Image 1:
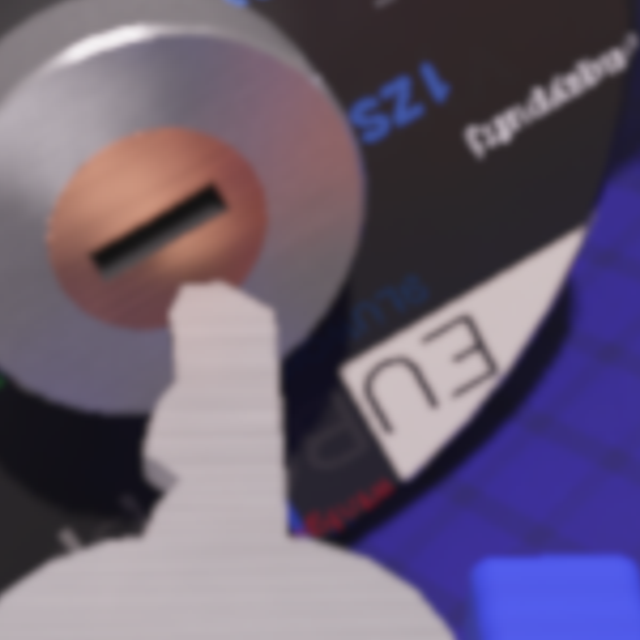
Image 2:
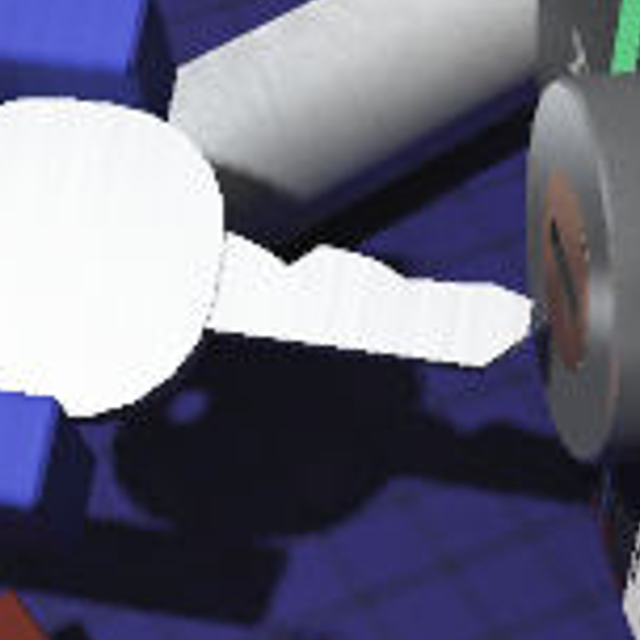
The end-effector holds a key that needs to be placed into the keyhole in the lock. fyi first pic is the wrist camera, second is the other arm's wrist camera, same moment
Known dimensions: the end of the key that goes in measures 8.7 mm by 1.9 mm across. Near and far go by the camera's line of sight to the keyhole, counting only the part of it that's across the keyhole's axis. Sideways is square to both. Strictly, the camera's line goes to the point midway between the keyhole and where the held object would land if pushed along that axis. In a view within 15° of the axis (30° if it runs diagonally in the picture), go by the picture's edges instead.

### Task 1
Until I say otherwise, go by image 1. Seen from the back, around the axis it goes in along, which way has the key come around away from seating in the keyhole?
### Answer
Clockwise

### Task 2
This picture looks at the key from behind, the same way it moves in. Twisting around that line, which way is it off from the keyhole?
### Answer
Clockwise.

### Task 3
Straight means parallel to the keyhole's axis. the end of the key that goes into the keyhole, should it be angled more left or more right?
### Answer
left

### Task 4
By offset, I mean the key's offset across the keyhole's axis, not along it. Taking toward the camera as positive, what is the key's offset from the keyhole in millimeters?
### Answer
-4.7 mm

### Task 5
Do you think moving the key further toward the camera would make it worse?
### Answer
No

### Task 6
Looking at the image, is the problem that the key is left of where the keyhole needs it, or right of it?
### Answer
It's right of it.

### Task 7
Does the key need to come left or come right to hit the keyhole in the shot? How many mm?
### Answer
Left, 0.7 mm
